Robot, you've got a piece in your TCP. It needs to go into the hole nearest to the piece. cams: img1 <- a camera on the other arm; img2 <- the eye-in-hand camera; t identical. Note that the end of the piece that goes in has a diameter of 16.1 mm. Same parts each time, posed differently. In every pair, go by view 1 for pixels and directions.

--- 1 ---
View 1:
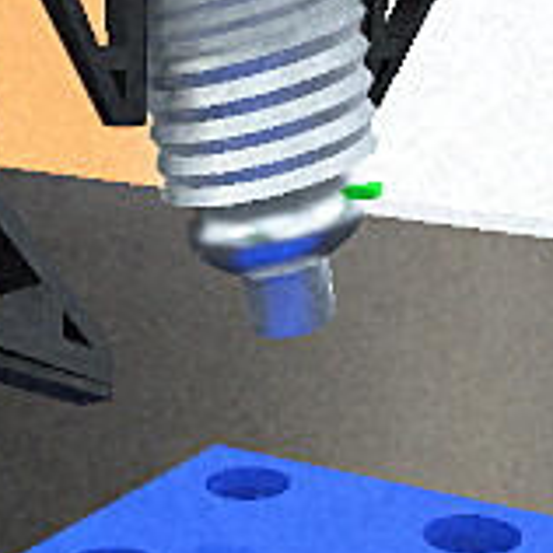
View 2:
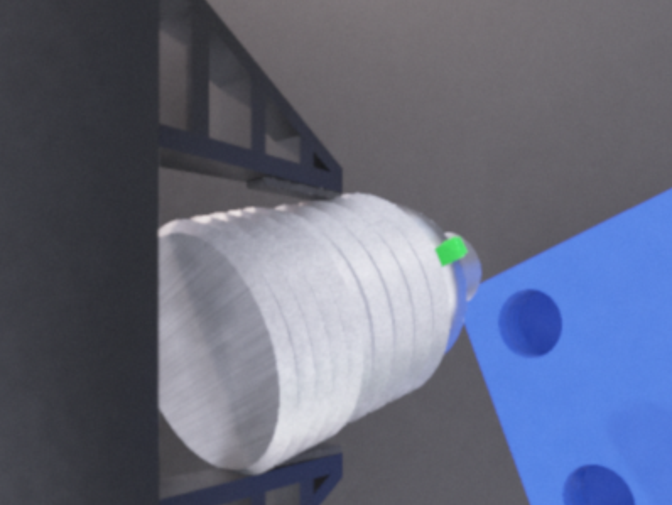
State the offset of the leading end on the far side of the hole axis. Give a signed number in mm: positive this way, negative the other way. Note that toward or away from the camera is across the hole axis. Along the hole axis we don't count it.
11.2

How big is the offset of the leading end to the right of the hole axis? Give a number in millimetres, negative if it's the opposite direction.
8.4

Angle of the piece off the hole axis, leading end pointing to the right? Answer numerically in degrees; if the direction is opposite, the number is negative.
11

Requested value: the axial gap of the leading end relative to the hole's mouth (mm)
28.3 mm

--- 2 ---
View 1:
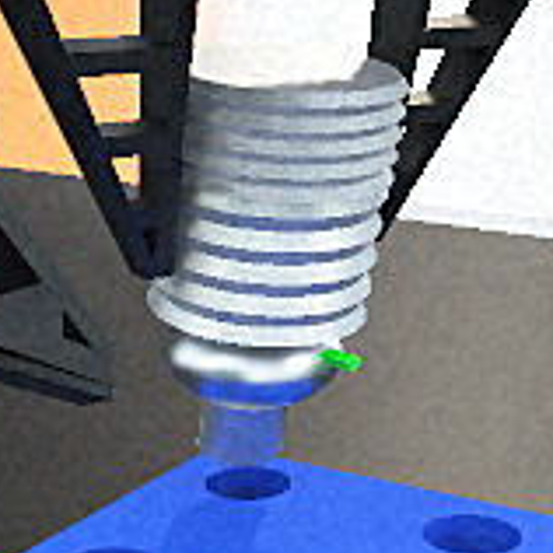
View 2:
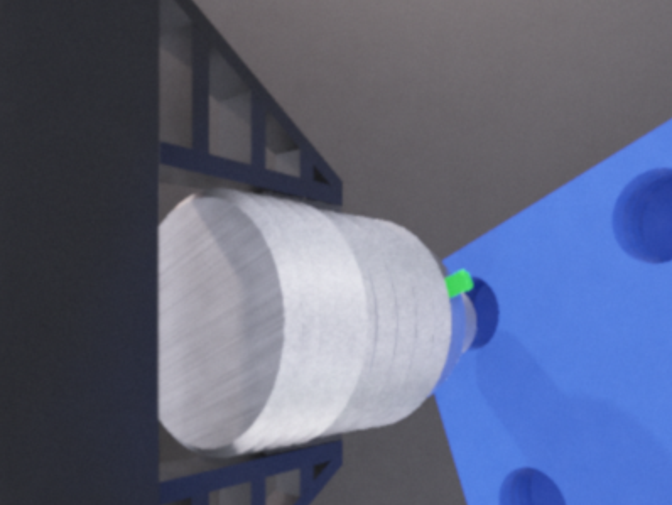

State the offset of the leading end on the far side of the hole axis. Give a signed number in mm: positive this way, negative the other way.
-1.1

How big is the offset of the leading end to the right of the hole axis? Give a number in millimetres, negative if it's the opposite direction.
-1.7

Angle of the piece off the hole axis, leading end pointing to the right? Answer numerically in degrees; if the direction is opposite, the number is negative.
-6

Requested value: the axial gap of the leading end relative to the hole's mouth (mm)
7.6 mm

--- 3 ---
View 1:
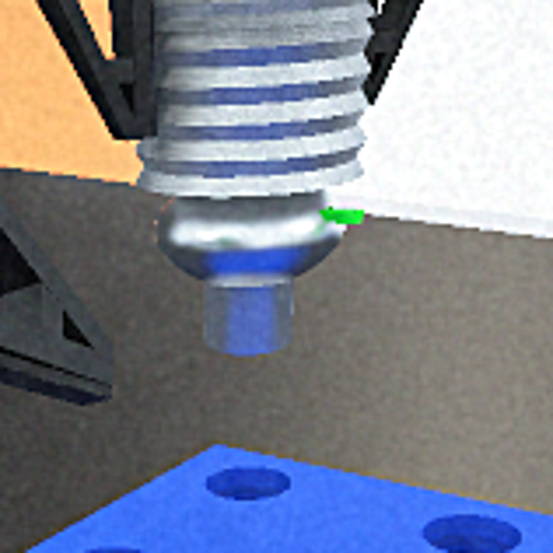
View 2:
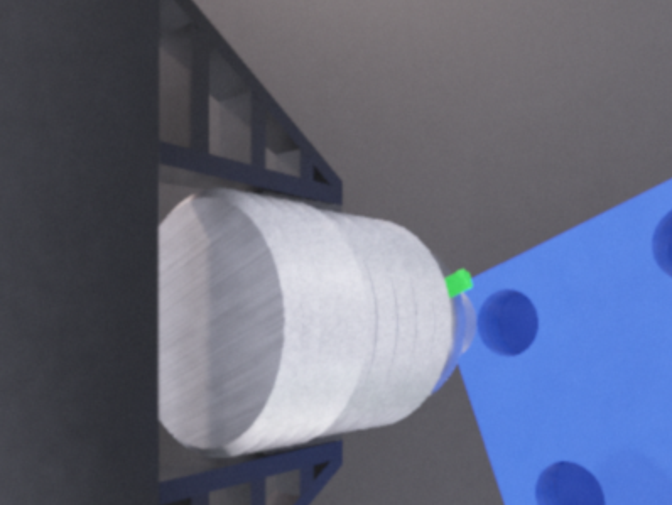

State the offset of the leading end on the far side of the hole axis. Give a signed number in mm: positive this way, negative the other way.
0.0

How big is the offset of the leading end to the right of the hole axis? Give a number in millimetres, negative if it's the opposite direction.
0.0

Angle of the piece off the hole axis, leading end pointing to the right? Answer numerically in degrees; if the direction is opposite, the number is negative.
0

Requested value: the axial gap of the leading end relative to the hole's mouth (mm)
27.7 mm
